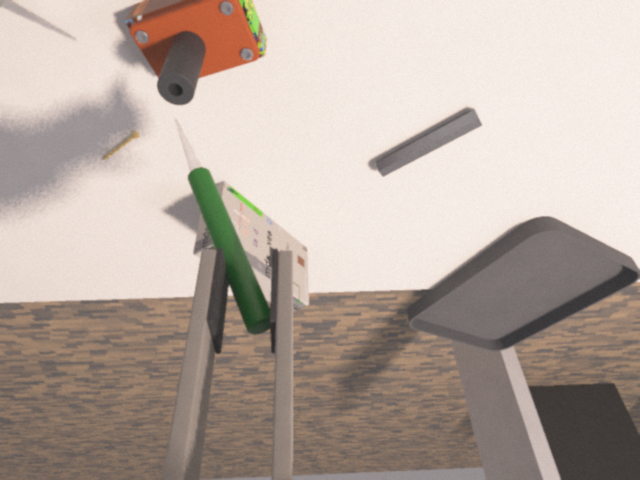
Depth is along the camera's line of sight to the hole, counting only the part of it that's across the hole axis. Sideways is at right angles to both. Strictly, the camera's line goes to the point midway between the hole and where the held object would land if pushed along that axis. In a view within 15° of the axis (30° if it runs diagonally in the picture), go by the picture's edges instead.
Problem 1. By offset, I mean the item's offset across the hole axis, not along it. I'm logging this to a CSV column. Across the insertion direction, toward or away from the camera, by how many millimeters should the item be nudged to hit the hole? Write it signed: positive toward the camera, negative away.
7.1
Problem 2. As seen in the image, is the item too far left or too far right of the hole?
Too far right
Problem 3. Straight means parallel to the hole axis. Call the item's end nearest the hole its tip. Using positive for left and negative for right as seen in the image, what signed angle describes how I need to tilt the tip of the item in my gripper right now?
-23°
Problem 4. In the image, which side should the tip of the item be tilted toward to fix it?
Right
